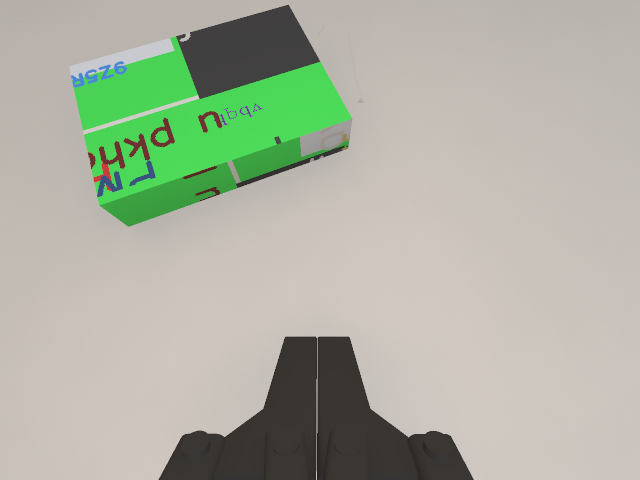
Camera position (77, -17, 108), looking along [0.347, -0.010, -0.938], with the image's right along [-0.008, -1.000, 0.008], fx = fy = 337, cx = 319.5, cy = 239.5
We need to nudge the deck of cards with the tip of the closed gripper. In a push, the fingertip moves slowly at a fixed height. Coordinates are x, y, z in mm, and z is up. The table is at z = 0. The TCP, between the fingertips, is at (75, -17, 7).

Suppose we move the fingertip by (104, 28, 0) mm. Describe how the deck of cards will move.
It slides, and turns counterclockwise by about 30° (seen from above).
